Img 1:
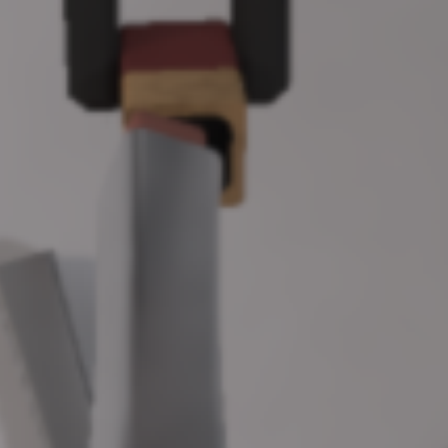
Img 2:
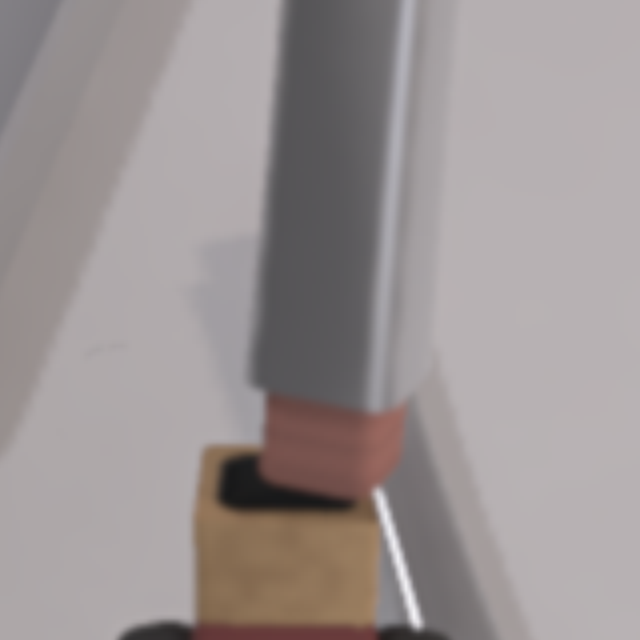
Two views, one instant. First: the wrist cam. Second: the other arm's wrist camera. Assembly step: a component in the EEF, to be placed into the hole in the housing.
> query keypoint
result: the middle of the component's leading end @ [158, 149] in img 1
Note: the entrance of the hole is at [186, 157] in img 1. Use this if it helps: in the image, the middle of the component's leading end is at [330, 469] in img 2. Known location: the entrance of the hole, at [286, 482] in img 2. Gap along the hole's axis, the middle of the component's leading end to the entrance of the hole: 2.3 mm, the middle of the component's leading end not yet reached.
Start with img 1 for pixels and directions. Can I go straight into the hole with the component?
Not yet. Swing the component's rear end 3° right, pivoting on its tip. Roll it 21° counterclockwise, as seen from its rear end. Shift the component 3.1 mm right and 2.8 mm away from the camera. Then slide it straight in.
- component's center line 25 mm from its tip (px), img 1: [157, 270]
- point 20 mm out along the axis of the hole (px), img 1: [198, 245]
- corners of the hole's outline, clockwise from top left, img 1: [141, 119], [230, 116], [229, 193], [143, 196]
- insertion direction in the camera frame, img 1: [-0.02, -0.60, 0.80]
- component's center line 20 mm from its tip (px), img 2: [352, 214]
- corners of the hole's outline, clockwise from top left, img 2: [224, 454], [350, 455], [355, 513], [218, 511]
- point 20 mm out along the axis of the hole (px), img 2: [289, 238]
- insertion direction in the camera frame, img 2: [0.00, 0.90, 0.43]
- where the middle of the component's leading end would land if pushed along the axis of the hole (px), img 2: [330, 496]
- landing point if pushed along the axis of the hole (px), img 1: [157, 140]
